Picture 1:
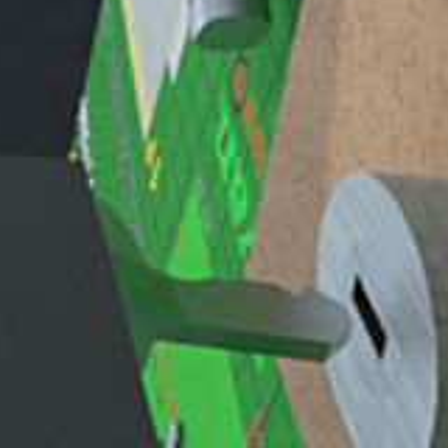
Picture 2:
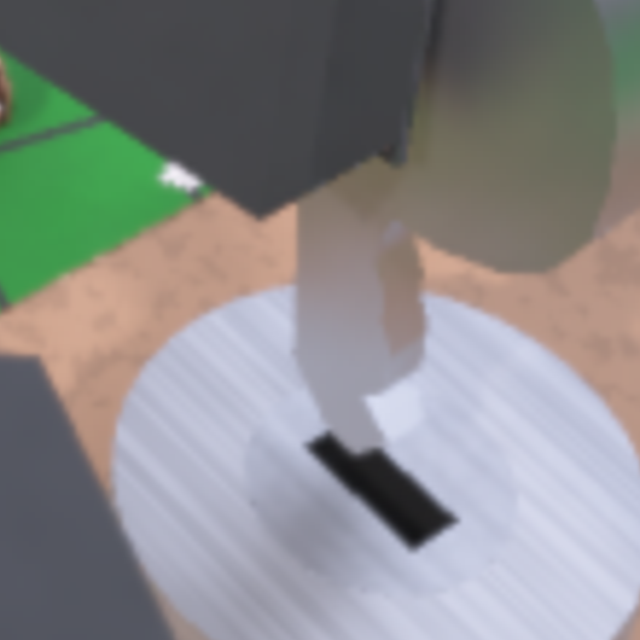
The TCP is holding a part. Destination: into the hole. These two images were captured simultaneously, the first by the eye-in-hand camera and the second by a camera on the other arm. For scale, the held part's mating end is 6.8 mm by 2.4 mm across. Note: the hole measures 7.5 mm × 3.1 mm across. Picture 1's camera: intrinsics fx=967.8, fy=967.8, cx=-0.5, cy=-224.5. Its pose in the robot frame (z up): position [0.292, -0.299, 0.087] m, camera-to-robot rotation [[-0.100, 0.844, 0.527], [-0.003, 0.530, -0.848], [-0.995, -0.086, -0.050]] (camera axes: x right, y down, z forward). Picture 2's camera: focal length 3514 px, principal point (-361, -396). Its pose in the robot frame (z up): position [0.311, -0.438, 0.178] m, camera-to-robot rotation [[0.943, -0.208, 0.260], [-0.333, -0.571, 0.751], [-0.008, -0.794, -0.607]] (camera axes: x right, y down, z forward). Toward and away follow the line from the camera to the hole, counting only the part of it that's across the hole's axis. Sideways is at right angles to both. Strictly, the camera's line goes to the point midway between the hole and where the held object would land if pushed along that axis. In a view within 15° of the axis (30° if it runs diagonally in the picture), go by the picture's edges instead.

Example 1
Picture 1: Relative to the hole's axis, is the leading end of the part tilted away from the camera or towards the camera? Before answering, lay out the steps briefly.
If it were straight, the part would be seen about 68° from end-on
It's seen about 63° from end-on
Its rear end leans 68 - 63 = 5° towards the camera, so its leading end points away from the camera
=> away
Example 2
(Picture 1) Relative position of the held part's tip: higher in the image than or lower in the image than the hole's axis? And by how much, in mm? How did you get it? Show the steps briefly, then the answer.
Leading end at (346, 325), hole at (369, 316)
Gap along the axis ≈ 2.8 mm
Pushed straight in, it lands at (376, 327)
Its miss has a component of 10.8 px down in the image
Scale that way ≈ 12.42 px/mm
Offset = 10.8 / 12.42 = 0.9 mm
=> 0.9 mm lower
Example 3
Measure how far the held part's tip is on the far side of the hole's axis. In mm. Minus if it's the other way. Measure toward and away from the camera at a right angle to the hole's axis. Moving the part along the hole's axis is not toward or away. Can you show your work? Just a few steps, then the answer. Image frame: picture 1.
Picture 1: leading end at (346, 325), hole at (369, 316)
Picture 2: leading end at (359, 426), hole at (380, 484)
Let g be the gap along the axis, d the offset away from picture 1's camera, and s the offset downward in picture 1
s ≈ 0.9 mm
In picture 1 it looks 2.1 mm out along the axis: 0.92 g + 0.4 d = 2.1
In picture 2 it looks -1.4 mm across the axis (right is positive): 0.99 d - 0.13 s = -1.4
Solving: g = 2.8 mm, d = -1.3 mm
=> -1.3
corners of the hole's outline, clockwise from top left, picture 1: (357, 271), (388, 337), (381, 364), (350, 297)
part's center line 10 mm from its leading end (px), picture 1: (242, 311)
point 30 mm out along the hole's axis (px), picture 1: (51, 297)
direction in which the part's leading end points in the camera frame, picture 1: [0.98, 0.18, 0.09]
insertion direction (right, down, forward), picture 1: [1.00, 0.09, 0.05]
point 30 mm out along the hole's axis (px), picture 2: (465, 27)
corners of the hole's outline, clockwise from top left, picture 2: (301, 447), (348, 417), (460, 521), (412, 553)
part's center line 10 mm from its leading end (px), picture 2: (366, 292)
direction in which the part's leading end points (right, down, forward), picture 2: [0.10, 0.76, 0.64]
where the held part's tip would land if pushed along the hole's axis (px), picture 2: (352, 465)
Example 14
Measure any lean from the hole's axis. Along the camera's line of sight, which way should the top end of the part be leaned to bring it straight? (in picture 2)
Away from the camera
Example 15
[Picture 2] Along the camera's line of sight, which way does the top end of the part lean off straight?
Toward the camera
